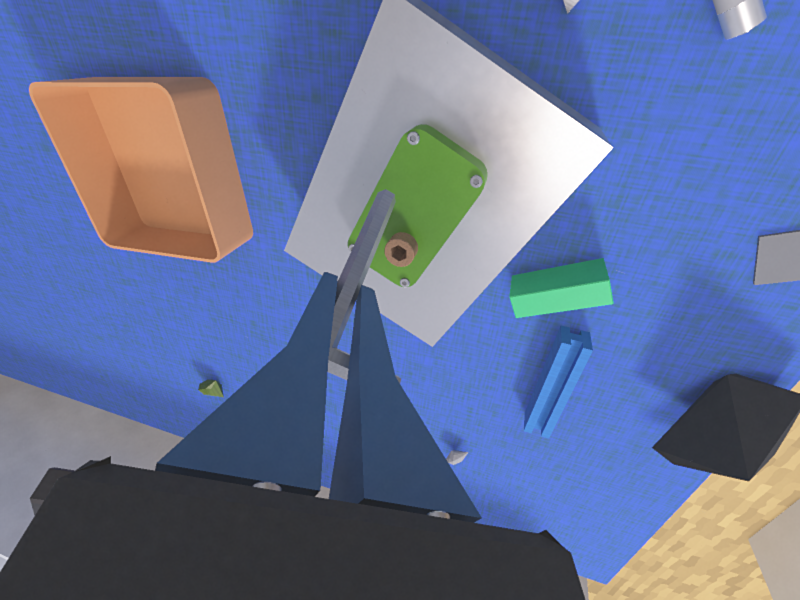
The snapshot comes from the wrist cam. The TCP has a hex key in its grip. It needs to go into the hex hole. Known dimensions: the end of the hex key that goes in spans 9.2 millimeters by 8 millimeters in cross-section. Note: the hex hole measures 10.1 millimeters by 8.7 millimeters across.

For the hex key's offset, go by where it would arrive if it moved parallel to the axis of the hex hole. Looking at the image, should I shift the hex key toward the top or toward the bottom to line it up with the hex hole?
Shift it toward the bottom of the image.
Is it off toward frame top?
Yes
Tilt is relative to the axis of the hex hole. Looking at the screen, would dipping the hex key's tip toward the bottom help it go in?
Yes
